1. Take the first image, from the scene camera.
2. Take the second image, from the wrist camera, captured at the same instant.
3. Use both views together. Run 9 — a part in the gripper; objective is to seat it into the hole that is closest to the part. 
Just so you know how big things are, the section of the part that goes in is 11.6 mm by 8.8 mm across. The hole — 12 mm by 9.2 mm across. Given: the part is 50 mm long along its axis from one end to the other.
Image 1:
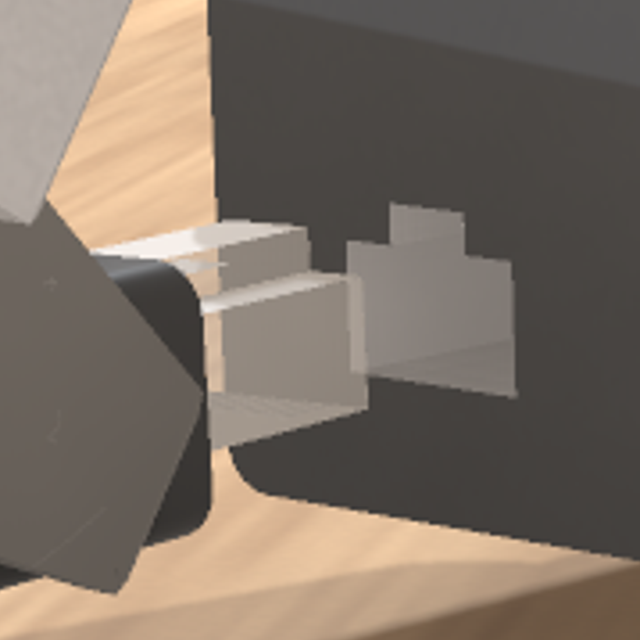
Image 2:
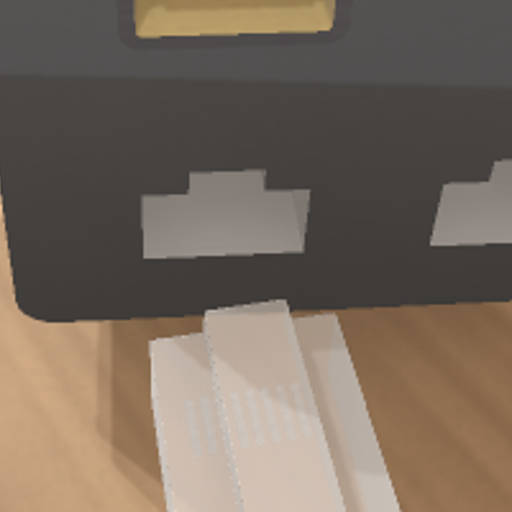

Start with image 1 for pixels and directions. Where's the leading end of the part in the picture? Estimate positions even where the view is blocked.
[278, 332]
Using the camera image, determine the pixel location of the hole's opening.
[430, 317]
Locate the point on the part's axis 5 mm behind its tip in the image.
[210, 349]
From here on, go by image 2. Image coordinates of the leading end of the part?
[241, 354]
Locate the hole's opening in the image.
[225, 224]
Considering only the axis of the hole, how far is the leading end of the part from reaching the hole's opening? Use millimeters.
10.5 mm
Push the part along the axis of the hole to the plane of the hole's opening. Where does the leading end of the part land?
[225, 217]
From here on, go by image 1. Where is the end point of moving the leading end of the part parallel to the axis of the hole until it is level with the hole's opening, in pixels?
[429, 302]
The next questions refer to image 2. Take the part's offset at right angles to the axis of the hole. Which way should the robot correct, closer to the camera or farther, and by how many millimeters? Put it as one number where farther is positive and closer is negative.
+0.8 mm
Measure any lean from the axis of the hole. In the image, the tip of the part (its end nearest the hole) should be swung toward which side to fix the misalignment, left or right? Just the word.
right
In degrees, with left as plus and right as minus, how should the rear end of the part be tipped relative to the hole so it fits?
+6°
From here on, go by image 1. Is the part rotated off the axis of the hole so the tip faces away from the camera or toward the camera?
away
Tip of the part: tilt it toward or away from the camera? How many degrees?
Toward, 6°
